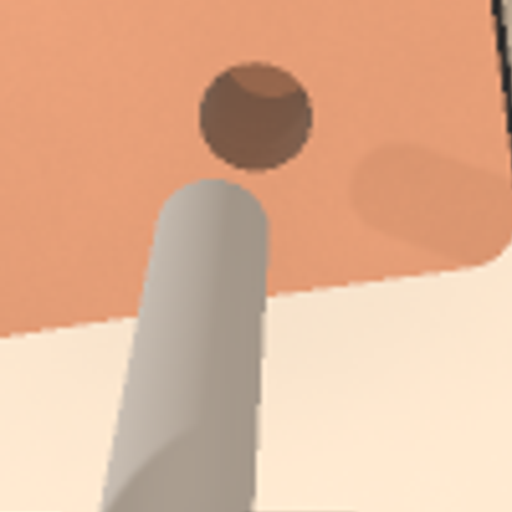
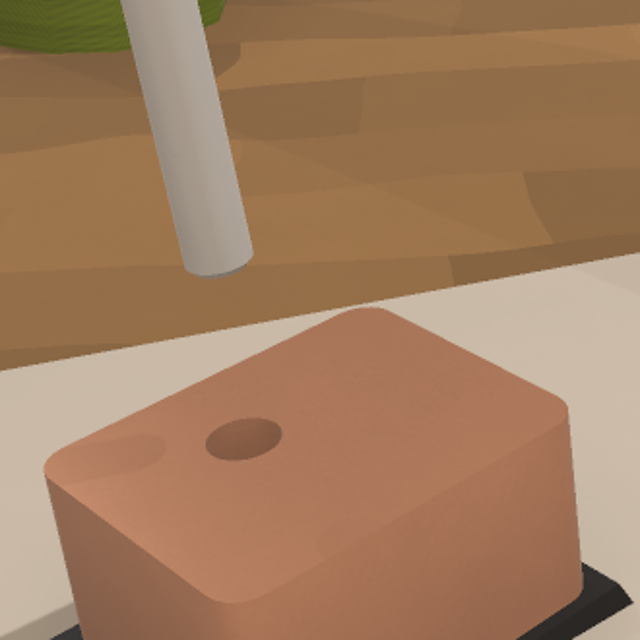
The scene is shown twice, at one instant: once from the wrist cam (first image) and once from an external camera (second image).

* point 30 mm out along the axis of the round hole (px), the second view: [210, 250]
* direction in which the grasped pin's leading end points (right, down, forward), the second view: [0.12, 0.90, 0.41]
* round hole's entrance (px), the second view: [243, 438]
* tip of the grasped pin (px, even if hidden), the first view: [213, 227]
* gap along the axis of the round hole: 25.9 mm

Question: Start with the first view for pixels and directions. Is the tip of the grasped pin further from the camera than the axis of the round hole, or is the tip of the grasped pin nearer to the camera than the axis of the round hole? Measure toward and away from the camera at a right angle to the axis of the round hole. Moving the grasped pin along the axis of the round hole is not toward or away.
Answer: further

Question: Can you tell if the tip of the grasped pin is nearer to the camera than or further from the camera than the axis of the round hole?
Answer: further
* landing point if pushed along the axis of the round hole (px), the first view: [235, 142]
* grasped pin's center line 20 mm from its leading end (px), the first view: [200, 328]
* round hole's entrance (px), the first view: [255, 117]
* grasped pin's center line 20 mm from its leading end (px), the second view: [189, 132]
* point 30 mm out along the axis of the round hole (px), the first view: [232, 214]
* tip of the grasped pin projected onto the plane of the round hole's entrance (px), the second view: [248, 426]

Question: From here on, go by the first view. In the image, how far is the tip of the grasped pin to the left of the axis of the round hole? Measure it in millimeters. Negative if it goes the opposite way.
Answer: 1.3

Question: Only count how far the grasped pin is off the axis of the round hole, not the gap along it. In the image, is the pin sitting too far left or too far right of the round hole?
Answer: Left

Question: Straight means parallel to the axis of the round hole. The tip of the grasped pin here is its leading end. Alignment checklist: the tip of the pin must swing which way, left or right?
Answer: right

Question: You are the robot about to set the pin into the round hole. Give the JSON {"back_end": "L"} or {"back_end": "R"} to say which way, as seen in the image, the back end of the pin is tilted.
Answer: {"back_end": "R"}
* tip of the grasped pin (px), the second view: [220, 266]

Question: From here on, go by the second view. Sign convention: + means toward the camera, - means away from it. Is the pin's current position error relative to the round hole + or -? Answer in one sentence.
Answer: The error is -.
